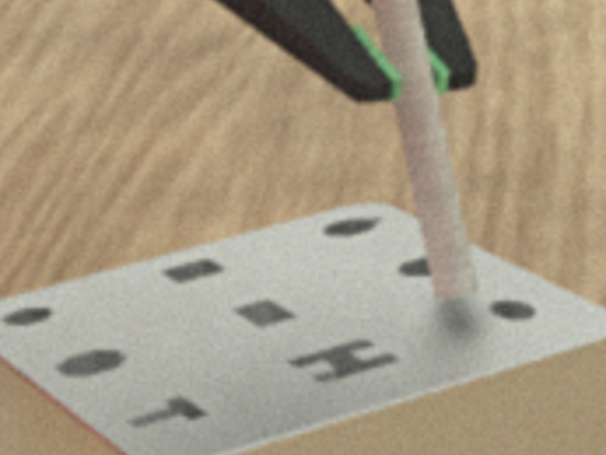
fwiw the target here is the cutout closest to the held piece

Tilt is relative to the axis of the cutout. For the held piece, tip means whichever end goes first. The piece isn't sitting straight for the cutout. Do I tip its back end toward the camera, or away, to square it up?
Toward
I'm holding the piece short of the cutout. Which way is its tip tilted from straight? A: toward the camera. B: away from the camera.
A
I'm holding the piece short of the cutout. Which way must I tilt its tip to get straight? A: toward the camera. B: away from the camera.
B
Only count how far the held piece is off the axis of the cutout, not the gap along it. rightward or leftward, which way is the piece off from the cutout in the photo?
leftward
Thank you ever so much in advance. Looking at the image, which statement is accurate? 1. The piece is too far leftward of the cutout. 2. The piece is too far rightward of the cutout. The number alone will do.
1
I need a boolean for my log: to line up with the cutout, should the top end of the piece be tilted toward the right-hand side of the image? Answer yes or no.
yes
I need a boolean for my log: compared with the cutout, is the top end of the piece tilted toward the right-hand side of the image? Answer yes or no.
no
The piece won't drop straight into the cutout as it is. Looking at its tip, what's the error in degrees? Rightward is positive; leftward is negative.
+5°
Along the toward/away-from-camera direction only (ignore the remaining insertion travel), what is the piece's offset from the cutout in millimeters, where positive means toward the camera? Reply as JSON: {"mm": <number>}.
{"mm": -5.3}
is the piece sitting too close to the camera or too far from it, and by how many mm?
too far from the camera, 5.3 mm
